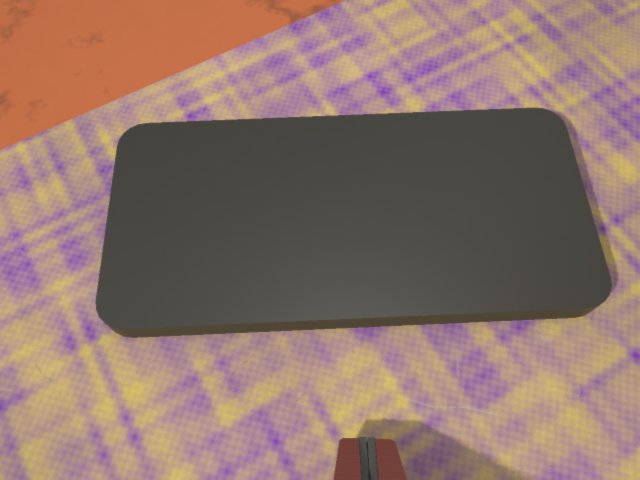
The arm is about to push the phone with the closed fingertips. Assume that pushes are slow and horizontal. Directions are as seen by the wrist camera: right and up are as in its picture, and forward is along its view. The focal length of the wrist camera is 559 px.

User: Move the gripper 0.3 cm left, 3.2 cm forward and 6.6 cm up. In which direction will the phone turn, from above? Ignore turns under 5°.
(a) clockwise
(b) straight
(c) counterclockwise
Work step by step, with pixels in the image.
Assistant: The push goes from (365, 448) to (347, 188).
In the image, it goes mostly up.
The center of mass is at (348, 214).
The push's line passes through the center of mass.
Pushing up, through the center of mass, slides it with almost no turn.
Answer: b
